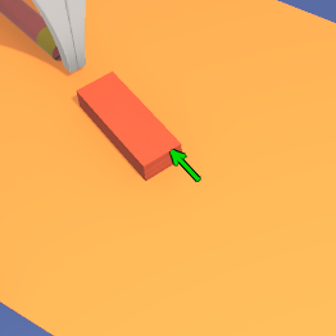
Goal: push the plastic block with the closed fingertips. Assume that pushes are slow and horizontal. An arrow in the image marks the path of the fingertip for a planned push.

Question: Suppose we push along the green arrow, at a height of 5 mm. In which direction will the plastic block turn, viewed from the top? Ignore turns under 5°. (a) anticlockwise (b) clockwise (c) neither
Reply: c
